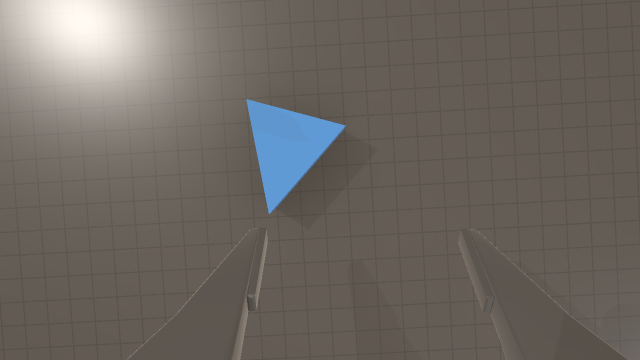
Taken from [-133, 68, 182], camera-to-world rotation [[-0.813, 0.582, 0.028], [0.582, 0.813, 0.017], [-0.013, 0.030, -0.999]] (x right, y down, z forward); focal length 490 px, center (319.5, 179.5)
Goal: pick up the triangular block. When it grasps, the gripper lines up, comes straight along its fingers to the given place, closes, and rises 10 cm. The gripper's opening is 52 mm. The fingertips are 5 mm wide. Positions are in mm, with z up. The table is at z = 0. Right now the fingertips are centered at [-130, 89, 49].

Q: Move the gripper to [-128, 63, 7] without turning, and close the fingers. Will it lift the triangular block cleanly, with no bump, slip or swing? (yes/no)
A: yes

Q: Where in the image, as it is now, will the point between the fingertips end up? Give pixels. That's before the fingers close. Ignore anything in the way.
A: [305, 163]
